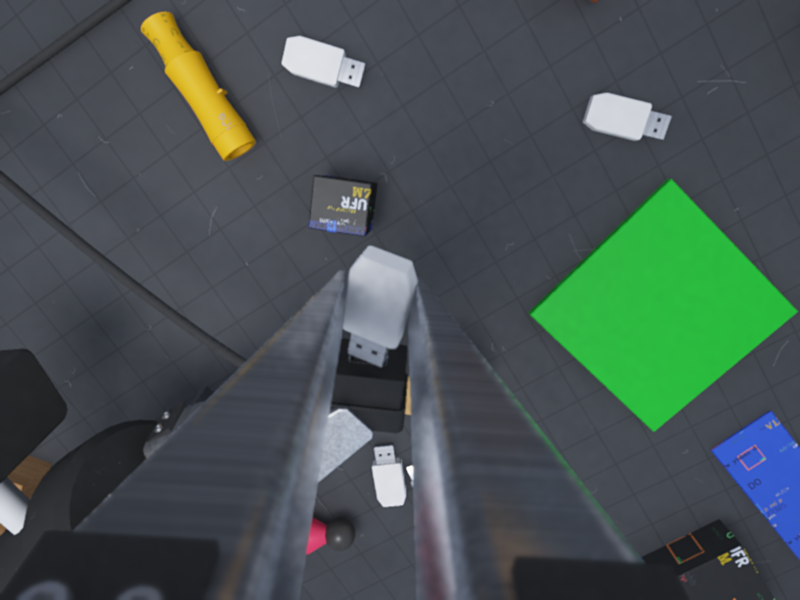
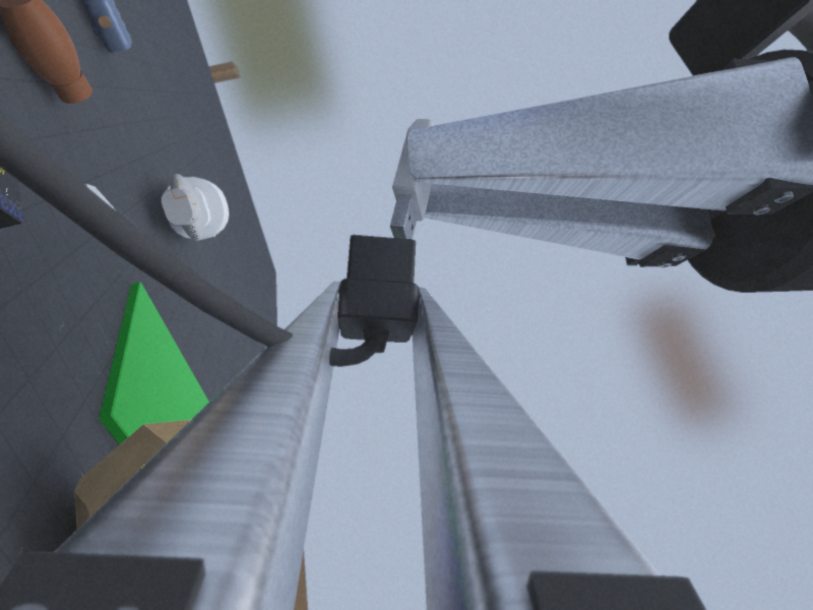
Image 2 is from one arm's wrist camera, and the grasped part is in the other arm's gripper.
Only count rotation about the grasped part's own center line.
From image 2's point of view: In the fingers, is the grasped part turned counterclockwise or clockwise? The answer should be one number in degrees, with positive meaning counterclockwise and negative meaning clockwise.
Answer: +19.4

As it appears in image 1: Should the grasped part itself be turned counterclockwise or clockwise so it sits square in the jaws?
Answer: Counterclockwise

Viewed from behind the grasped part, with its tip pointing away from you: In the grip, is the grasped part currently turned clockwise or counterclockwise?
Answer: Clockwise

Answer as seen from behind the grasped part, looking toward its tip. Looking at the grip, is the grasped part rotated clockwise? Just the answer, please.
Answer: Yes
